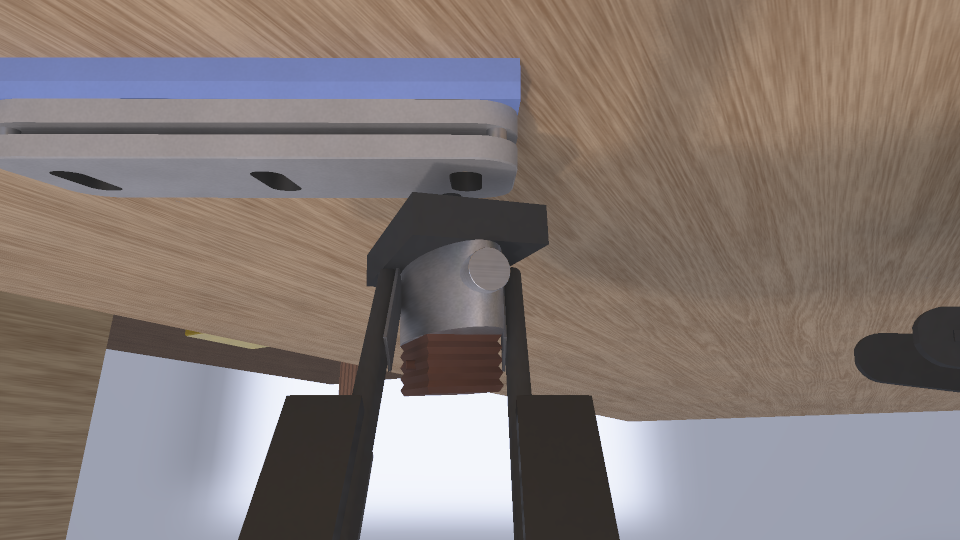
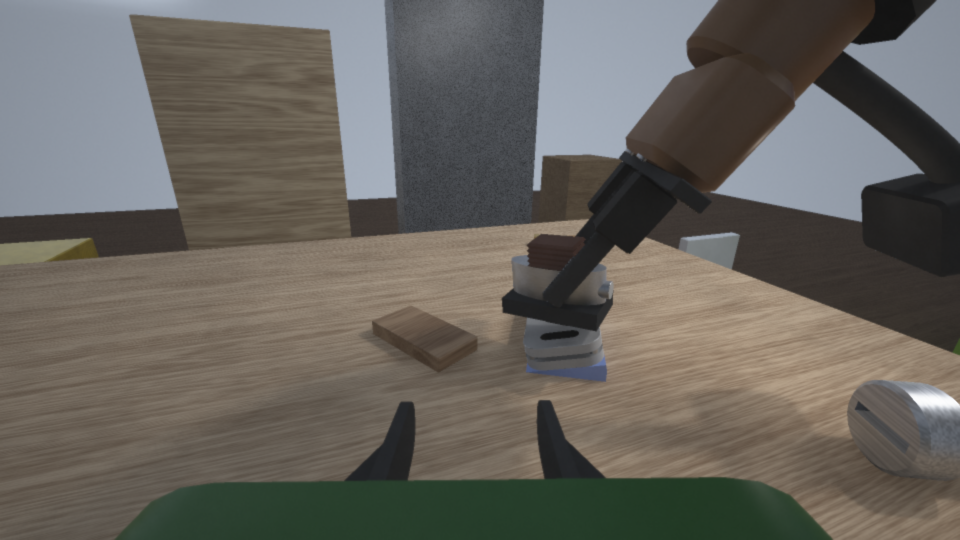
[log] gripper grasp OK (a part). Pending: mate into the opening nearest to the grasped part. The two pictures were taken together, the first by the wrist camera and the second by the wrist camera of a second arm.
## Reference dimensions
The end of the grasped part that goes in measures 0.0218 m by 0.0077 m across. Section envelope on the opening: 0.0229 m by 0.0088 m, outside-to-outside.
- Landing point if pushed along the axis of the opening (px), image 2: [559, 330]
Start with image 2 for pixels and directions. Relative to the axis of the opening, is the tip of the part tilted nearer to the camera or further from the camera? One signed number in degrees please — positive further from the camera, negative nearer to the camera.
3
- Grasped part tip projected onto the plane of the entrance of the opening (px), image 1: [444, 182]
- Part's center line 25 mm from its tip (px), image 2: [556, 283]
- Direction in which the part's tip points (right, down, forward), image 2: [0.09, 0.93, 0.37]
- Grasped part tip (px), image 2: [557, 321]
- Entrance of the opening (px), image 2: [559, 335]
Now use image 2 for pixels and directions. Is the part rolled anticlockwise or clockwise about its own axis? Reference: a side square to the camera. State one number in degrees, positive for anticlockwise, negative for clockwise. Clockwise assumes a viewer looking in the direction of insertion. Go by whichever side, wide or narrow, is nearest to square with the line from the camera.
-22
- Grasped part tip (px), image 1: [444, 203]
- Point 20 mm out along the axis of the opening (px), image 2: [553, 304]
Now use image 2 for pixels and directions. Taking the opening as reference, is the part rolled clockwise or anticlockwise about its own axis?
Clockwise
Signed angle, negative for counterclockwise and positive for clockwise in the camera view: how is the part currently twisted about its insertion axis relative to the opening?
21°
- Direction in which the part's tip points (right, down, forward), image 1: [-0.04, -0.97, 0.23]
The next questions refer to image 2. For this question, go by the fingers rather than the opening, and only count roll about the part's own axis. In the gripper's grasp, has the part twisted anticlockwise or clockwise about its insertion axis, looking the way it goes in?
Clockwise
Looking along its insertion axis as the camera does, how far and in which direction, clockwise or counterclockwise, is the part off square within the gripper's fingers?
It's 21° clockwise off square in the fingers.
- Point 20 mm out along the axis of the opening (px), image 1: [465, 254]
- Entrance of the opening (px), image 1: [466, 182]
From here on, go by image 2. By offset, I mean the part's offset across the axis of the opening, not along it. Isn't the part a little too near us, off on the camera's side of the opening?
No
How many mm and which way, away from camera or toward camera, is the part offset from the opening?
5.9 mm away from the camera.
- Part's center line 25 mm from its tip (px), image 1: [446, 292]
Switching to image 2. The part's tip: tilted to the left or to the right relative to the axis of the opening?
Left
